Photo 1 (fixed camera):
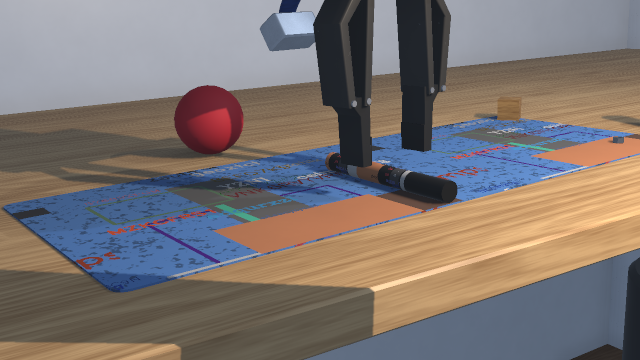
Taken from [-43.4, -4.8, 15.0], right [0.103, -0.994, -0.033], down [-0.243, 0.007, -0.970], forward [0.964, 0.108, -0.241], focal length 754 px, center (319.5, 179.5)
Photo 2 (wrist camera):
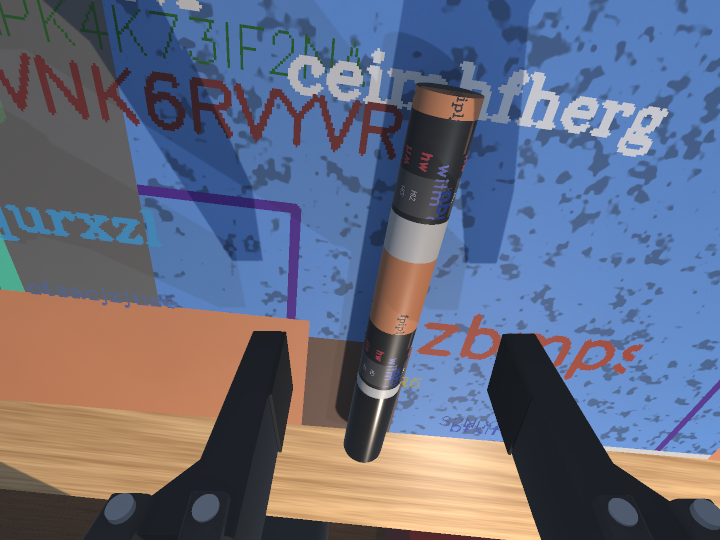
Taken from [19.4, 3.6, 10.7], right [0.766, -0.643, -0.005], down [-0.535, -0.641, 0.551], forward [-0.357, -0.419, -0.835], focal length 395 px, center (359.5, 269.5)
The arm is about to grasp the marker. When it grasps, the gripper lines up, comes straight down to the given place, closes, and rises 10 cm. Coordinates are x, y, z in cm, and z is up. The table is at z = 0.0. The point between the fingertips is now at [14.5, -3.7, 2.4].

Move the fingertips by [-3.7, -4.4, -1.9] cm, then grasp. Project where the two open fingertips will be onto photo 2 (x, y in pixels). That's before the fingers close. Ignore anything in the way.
[309, 425] and [455, 426]

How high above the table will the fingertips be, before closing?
0.5 cm

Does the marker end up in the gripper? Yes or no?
Yes
